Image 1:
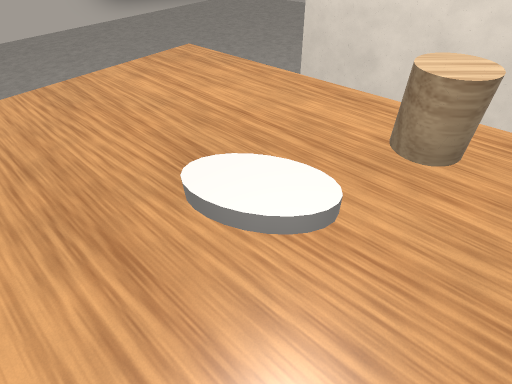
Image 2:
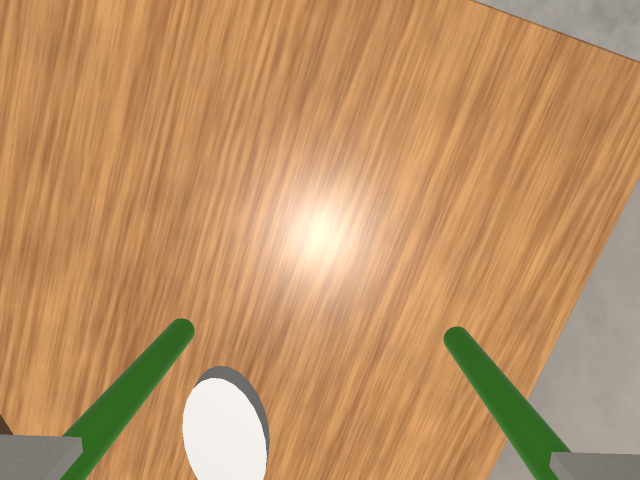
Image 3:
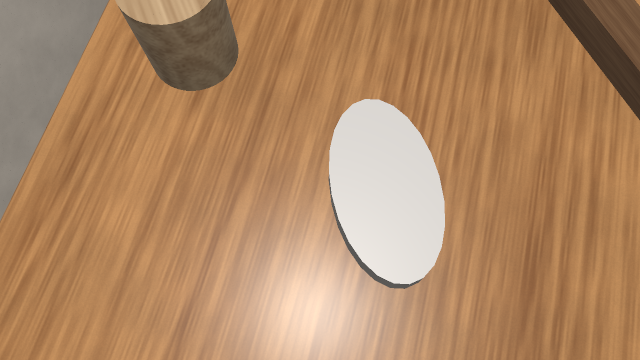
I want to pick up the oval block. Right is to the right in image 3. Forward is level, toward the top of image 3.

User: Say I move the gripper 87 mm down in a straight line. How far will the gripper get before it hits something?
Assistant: All the way
